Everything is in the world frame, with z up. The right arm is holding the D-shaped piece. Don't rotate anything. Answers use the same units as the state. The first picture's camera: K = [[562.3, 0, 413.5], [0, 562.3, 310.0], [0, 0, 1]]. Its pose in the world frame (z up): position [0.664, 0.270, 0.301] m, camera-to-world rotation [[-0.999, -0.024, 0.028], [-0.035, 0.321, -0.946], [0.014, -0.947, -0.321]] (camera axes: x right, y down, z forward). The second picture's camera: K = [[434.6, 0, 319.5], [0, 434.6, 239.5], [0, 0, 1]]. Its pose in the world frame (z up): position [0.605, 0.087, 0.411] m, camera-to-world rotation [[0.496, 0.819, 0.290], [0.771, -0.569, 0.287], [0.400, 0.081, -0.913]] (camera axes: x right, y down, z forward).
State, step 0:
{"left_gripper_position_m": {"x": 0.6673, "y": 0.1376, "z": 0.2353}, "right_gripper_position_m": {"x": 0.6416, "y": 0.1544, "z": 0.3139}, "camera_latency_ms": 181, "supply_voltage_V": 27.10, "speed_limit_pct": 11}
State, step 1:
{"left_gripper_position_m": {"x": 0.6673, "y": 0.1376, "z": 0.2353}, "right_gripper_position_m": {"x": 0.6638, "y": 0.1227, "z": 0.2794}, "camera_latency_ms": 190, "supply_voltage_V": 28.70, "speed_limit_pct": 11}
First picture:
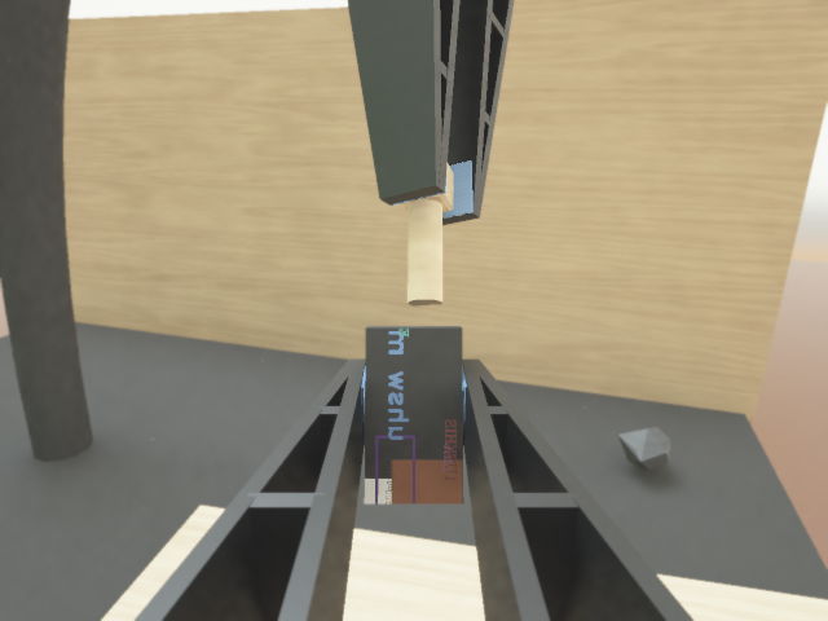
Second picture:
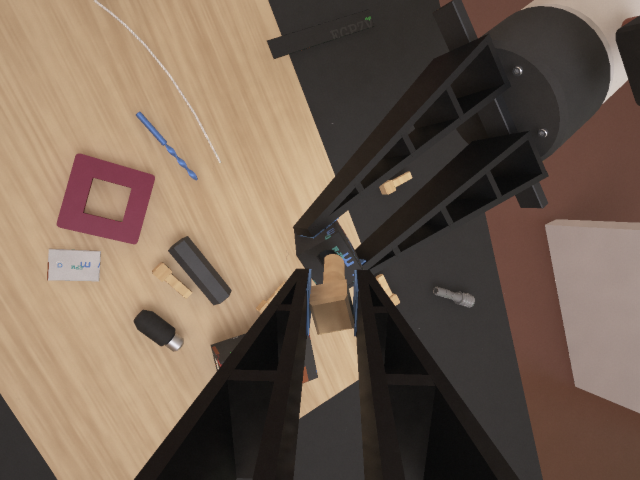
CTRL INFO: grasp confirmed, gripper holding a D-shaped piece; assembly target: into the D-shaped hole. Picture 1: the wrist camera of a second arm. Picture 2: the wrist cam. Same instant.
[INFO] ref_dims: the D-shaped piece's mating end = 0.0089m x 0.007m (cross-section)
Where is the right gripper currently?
{"x": 0.6638, "y": 0.1227, "z": 0.2794}
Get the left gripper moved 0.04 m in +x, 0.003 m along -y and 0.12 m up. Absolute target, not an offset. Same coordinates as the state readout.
{"x": 0.7073, "y": 0.1346, "z": 0.3553}
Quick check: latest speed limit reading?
11%
